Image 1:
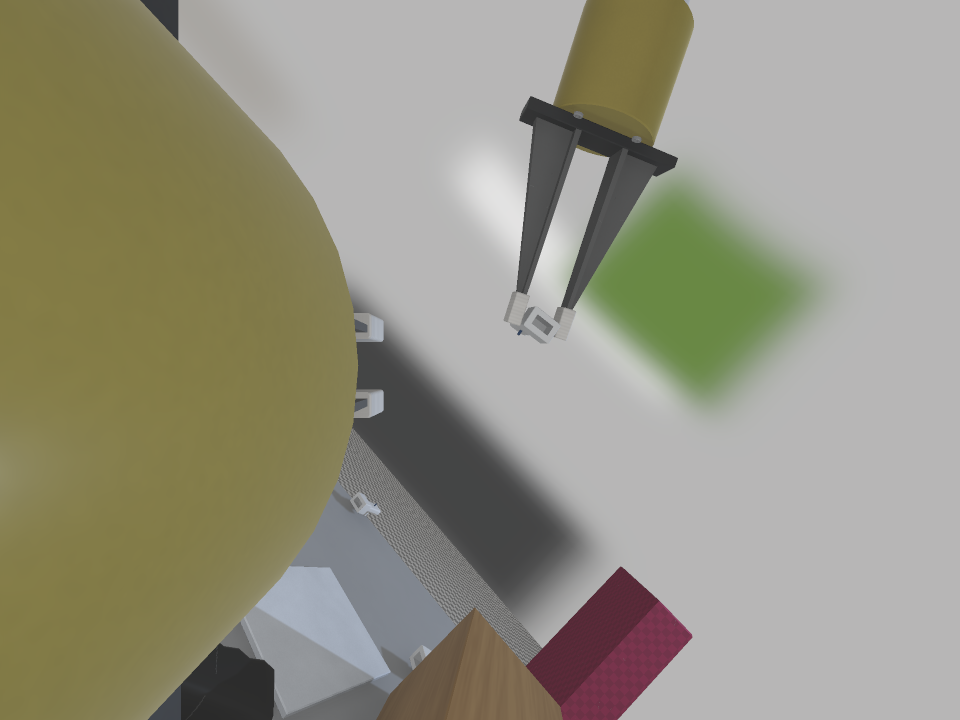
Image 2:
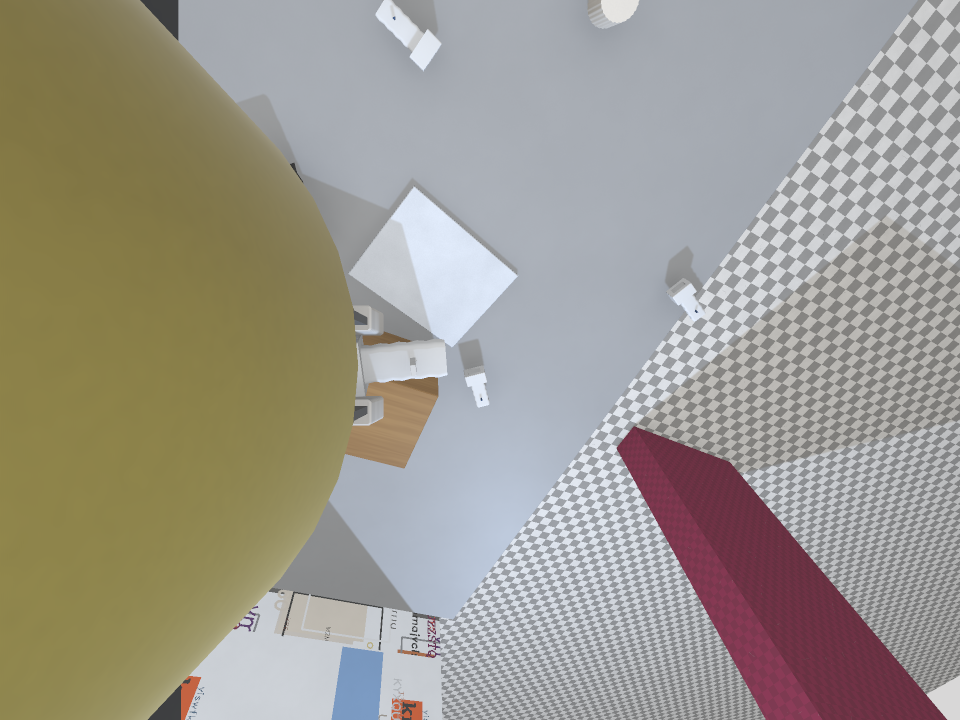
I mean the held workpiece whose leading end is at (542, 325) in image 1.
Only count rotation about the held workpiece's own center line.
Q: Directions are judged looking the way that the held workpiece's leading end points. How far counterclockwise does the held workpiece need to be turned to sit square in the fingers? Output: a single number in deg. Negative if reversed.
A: -18

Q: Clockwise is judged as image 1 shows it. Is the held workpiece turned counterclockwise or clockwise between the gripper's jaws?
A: Clockwise

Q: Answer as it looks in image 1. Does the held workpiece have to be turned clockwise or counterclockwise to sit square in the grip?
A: Counterclockwise

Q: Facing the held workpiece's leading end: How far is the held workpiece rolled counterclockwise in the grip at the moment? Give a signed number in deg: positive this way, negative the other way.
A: -18
